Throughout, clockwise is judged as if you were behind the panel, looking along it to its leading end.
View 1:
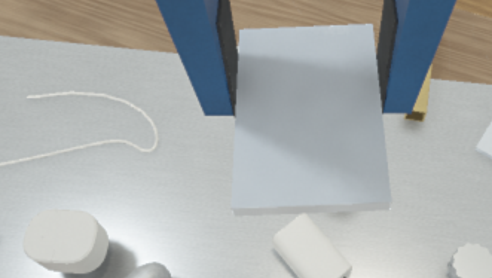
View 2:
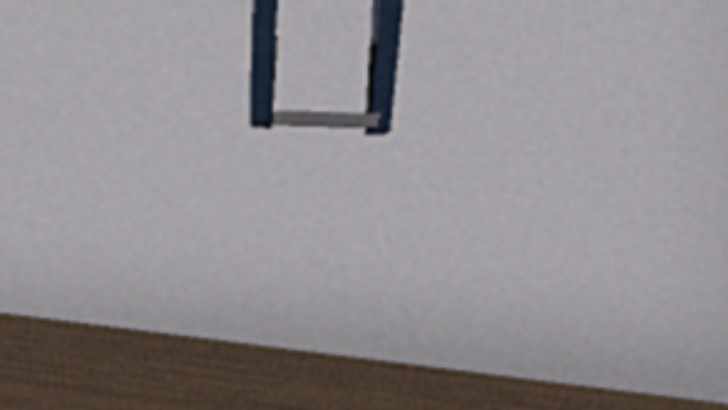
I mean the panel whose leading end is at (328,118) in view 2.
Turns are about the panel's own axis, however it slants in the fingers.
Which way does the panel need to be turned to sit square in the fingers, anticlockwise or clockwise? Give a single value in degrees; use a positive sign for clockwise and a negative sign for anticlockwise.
-2

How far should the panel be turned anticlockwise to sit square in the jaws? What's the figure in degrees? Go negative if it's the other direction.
2

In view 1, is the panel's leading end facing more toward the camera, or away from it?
toward
